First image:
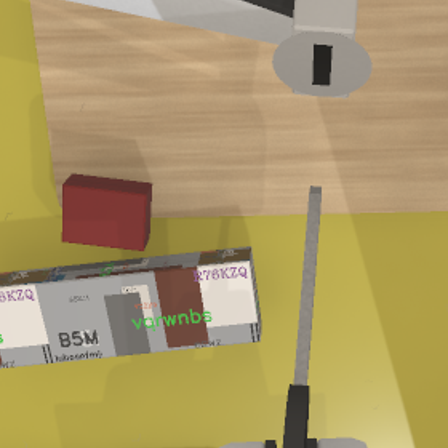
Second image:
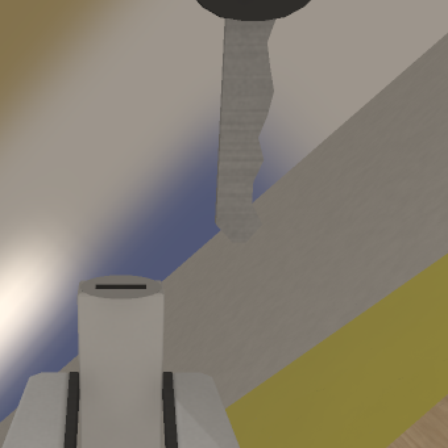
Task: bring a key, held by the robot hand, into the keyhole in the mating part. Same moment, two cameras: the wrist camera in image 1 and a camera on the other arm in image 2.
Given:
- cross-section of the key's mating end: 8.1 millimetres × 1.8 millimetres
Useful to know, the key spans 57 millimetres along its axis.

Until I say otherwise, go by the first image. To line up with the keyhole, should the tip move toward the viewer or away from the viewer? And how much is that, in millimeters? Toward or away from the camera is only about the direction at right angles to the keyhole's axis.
Toward, 19.9 mm

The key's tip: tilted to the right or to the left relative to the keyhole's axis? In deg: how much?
0°
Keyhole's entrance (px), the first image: (322, 65)
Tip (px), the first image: (316, 190)
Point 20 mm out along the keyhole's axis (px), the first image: (312, 191)
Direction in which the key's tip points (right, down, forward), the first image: [0.07, -0.96, 0.28]
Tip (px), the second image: (238, 240)
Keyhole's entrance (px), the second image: (120, 286)
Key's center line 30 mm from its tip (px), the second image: (250, 48)
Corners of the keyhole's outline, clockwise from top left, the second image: (95, 284), (146, 284), (146, 288), (95, 288)
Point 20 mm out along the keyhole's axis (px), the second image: (120, 168)
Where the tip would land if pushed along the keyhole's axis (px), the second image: (235, 286)
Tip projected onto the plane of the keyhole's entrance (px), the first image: (319, 146)
